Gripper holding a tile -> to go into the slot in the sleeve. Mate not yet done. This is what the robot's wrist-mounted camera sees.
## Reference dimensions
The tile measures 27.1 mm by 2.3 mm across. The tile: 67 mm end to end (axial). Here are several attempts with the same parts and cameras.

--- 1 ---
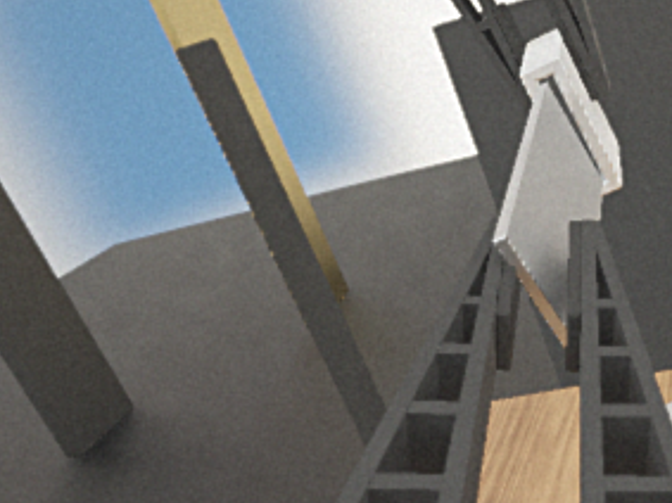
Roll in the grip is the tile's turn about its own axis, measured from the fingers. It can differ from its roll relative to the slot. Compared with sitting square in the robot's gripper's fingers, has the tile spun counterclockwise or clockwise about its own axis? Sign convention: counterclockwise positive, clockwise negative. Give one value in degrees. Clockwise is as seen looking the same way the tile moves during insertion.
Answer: 29.6
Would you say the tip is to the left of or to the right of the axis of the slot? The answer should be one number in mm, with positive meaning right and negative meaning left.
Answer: -0.3
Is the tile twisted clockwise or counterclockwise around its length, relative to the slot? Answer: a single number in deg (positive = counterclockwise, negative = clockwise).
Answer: 2.4
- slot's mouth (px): [572, 133]

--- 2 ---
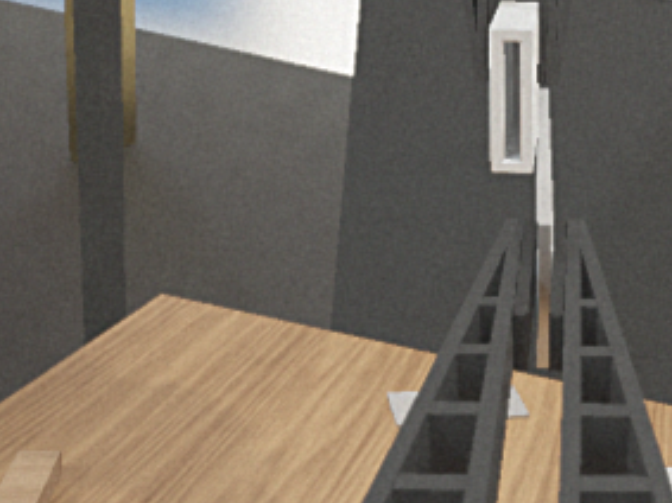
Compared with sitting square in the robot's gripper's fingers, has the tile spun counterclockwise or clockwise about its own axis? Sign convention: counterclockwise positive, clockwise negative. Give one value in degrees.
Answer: 0.0
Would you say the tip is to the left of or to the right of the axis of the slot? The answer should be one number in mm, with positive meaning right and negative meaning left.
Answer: 8.5
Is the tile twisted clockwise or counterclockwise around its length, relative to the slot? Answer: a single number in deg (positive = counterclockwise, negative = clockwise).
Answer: 0.6
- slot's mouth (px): [511, 103]

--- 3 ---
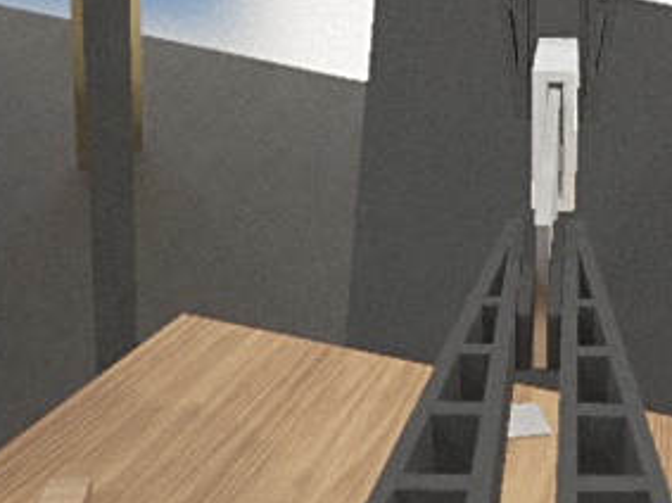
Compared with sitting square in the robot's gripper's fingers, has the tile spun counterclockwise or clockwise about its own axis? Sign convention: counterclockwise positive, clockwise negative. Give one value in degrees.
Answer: 0.0
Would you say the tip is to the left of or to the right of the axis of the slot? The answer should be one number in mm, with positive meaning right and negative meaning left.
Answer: 0.0
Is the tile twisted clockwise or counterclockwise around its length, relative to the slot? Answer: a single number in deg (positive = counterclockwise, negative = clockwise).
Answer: 0.0
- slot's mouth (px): [554, 143]

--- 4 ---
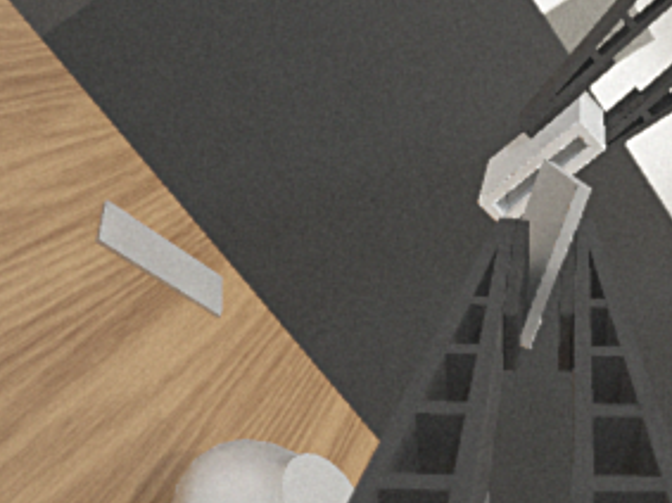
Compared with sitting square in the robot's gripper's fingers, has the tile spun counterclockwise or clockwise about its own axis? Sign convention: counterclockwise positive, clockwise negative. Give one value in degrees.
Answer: -19.4
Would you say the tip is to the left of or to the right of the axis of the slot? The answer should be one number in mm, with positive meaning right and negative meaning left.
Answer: -1.9
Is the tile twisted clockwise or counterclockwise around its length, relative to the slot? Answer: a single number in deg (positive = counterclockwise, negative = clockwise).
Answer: 27.2
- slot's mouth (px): [540, 176]
